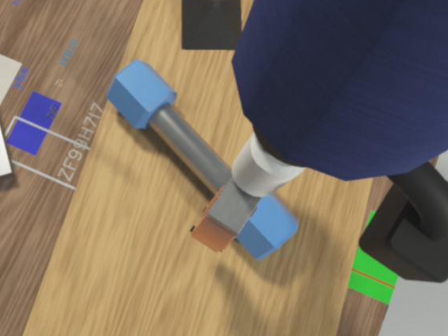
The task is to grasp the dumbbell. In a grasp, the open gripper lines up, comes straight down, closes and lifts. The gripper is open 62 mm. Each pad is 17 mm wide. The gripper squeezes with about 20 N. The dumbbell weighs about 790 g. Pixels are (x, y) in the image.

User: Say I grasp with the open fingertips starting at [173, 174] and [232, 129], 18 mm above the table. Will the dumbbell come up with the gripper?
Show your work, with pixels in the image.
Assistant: Way in: clear.
The fingers overlap it by 14 mm from their tips.
Width at the pads: 24 mm
Once gripped, the pads press on it head-on.
Weight: about 790 g
Center of mass: [199, 157], 2 mm horizontally from the middle of where it's gripped
The pads can hold that.
Answer: Yes.
